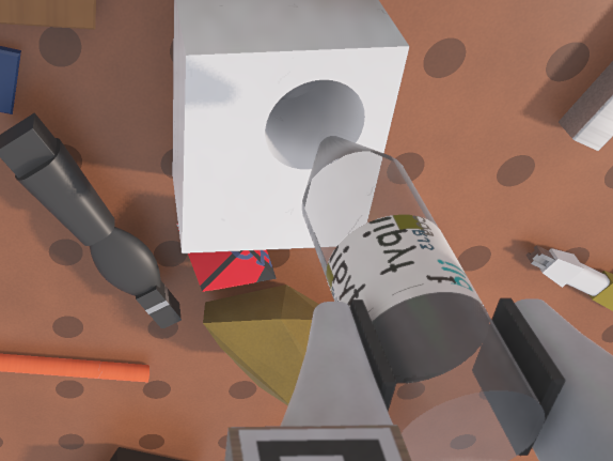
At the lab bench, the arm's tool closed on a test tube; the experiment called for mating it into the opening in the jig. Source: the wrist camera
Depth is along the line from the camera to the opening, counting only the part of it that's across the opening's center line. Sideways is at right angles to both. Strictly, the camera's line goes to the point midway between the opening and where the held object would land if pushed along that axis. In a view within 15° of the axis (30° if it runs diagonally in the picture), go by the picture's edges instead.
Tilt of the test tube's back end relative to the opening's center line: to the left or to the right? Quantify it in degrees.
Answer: right, 2 deg

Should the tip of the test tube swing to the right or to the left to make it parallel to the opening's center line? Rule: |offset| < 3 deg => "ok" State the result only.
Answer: ok
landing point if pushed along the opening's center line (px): [316, 112]
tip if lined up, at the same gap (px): [327, 160]

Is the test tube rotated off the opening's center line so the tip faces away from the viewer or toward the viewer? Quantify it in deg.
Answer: toward, 1 deg

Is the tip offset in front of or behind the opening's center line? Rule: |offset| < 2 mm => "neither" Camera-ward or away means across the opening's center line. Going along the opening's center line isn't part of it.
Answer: in front

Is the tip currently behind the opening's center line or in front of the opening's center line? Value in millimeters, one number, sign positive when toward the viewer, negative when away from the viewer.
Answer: 3.1
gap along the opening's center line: 14.2 mm
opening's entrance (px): [314, 126]
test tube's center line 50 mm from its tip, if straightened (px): [396, 308]

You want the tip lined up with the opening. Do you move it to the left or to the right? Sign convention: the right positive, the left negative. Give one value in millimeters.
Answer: -1.6

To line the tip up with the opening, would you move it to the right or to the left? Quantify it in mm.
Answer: left, 1.6 mm
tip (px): [330, 146]

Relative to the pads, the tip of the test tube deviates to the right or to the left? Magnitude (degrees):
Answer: left, 3 deg
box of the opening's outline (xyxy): [265, 79, 364, 169]
